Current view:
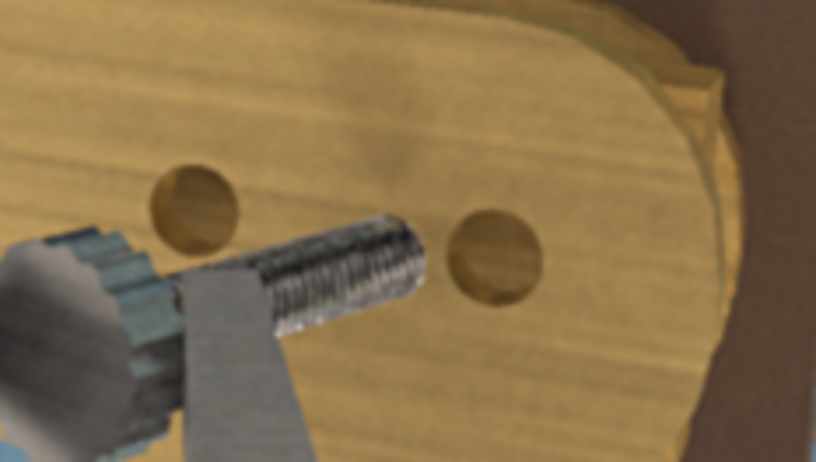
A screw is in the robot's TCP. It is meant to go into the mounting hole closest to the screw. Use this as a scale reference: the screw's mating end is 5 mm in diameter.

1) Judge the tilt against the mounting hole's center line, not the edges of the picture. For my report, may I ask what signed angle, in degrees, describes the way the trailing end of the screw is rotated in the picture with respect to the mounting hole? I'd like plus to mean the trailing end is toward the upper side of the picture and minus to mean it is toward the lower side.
-2°

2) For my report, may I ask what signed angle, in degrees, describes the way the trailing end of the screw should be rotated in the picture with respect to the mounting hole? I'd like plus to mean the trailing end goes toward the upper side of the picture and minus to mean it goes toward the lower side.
+2°

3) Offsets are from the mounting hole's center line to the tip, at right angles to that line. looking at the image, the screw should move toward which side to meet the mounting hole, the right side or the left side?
the right side

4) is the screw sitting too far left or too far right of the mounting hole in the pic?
too far left

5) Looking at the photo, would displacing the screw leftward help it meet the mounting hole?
No

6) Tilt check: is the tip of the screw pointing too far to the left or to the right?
right

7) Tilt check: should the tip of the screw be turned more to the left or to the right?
left

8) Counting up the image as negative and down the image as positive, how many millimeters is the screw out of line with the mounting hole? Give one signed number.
-0.7 mm

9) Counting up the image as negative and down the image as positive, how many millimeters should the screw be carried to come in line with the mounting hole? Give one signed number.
+0.7 mm
